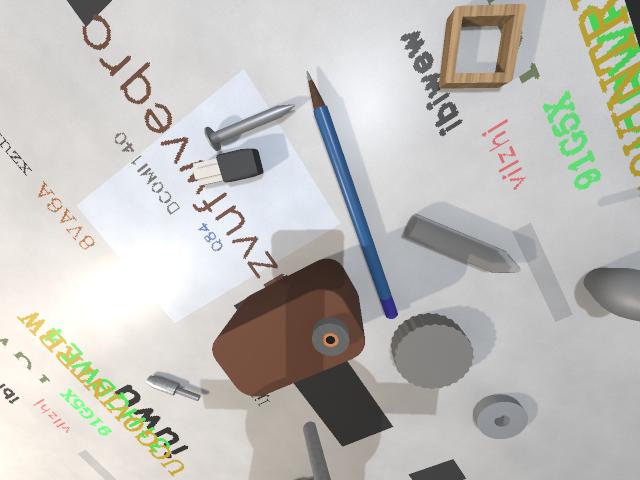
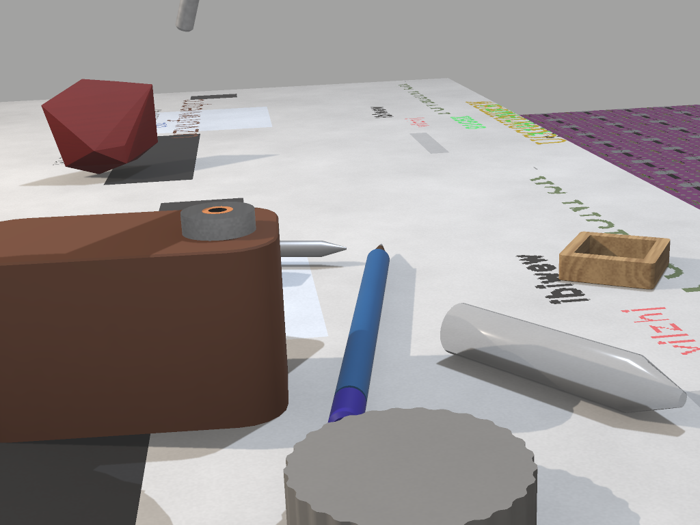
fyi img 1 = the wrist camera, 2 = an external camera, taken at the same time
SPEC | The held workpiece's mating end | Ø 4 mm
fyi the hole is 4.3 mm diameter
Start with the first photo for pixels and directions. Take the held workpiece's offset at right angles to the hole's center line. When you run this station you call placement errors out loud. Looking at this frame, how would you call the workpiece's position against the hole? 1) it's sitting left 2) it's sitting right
1
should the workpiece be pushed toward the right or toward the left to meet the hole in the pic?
toward the right
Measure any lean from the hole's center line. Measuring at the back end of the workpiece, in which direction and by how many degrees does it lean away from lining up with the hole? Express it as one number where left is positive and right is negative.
-20°
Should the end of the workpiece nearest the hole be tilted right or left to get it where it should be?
right
